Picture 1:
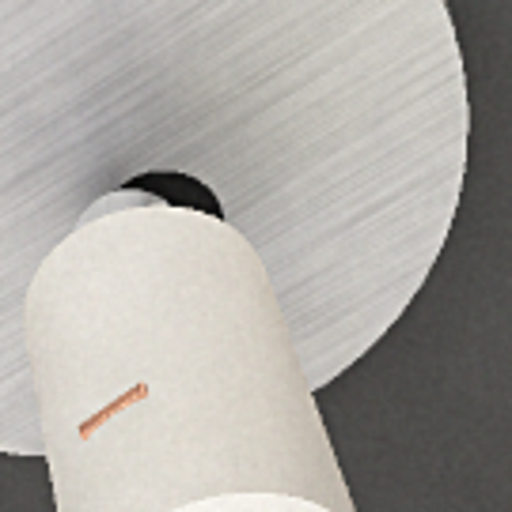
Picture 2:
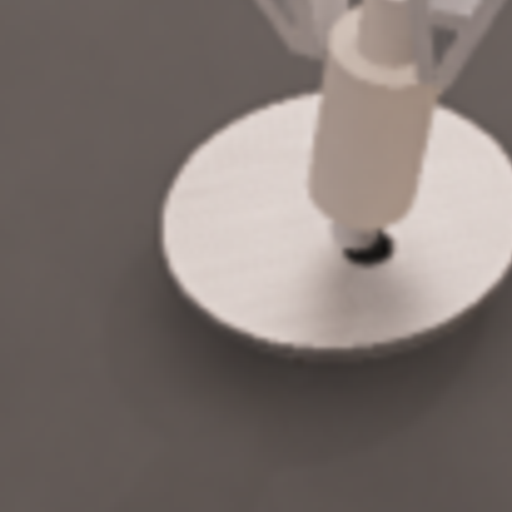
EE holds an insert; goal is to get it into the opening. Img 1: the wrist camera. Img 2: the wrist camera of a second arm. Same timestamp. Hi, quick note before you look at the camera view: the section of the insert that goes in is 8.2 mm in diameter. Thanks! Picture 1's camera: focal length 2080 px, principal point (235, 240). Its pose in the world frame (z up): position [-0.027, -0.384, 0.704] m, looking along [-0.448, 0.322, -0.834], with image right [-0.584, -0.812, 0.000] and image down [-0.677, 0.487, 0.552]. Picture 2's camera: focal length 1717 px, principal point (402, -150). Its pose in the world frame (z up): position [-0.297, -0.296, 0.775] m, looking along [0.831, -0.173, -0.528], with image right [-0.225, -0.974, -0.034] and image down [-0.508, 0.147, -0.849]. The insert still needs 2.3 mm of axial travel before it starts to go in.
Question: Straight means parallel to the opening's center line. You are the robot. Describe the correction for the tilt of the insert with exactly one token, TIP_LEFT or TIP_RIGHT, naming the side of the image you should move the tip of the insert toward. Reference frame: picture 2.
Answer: TIP_RIGHT
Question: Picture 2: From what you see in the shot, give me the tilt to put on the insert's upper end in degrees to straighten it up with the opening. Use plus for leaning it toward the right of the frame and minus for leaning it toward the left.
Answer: -10.0°
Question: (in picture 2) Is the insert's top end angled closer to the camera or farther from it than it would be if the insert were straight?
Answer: It's angled closer to the camera.
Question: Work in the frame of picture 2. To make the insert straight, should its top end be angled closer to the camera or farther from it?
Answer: It should be angled farther from the camera.
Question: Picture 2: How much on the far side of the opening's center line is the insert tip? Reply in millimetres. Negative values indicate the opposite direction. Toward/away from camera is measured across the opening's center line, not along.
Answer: 1.5
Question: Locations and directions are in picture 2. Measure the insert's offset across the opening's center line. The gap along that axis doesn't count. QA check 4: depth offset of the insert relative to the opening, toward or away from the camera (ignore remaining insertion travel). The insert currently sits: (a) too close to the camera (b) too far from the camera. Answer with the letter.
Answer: b
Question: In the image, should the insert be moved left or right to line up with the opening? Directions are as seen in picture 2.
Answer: Right
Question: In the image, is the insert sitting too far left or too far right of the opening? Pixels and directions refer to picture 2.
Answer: Left
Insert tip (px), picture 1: (126, 233)
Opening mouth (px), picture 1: (164, 220)
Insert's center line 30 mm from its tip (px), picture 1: (195, 483)
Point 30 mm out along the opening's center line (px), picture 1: (151, 471)
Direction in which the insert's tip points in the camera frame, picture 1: [-0.19, -0.54, 0.82]
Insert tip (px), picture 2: (353, 231)
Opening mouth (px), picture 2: (368, 247)
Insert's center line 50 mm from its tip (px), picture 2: (396, 3)
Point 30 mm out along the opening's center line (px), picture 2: (360, 106)
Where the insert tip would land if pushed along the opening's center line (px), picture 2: (353, 241)
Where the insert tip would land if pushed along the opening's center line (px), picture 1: (127, 217)
